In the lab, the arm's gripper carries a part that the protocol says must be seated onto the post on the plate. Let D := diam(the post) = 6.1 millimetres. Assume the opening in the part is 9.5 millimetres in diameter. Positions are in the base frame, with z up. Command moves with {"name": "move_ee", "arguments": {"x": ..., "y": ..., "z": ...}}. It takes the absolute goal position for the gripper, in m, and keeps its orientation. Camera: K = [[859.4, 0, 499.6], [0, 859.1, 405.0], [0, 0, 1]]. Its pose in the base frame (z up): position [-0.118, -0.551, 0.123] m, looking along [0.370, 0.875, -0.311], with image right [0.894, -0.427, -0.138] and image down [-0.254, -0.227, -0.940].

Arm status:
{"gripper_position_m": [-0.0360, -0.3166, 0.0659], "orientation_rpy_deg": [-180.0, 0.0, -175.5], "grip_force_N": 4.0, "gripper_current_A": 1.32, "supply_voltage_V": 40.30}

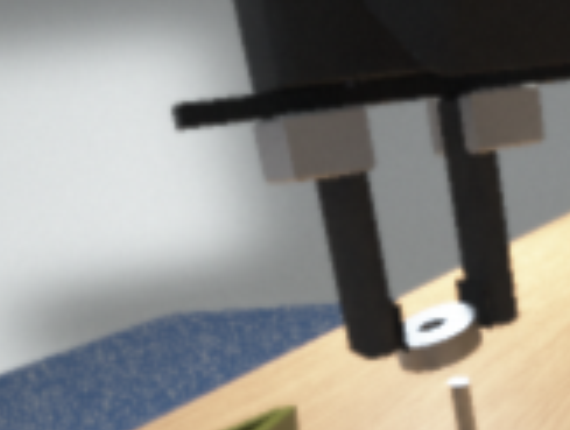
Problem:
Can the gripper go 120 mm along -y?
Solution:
{"name": "move_ee", "arguments": {"x": -0.0360, "y": -0.4366, "z": 0.0659}}
